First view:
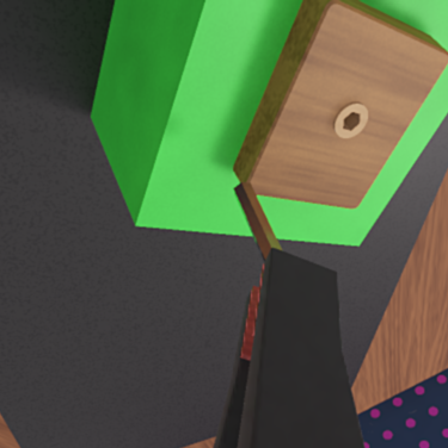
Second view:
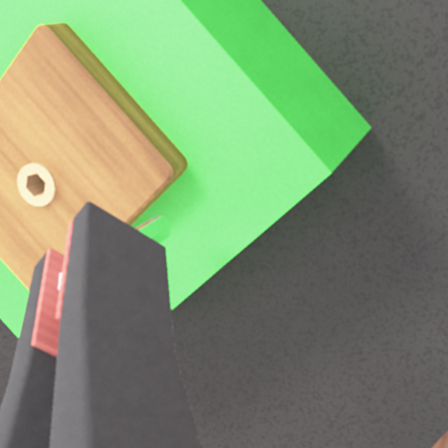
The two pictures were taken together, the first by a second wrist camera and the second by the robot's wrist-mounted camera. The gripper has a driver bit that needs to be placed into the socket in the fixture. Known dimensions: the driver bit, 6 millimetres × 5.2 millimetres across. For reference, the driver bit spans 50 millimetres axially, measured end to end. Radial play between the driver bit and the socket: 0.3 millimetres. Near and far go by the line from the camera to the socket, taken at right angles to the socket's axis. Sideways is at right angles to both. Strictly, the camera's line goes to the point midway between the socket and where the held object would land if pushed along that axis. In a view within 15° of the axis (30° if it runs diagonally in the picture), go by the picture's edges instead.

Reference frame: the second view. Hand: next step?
Swing the driver bit's rear end 6° to the far side, pivoting on its leading end. Twist it 3° clockwise, as seen from its rear end. Shift the driver bit 23.9 mm toward the top of the picture and 31.3 mm to the far side. Then push it straight in.
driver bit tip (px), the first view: (242, 188)
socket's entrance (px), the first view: (351, 121)
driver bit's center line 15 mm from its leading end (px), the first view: (260, 227)
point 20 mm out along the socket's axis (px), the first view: (384, 161)
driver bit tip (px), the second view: (161, 226)
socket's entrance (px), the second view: (35, 185)
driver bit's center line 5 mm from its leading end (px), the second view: (154, 231)
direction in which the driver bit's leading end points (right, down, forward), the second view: [0.35, -0.35, 0.87]
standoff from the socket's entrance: 7.8 mm
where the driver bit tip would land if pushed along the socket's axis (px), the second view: (173, 217)
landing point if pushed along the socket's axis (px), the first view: (232, 171)
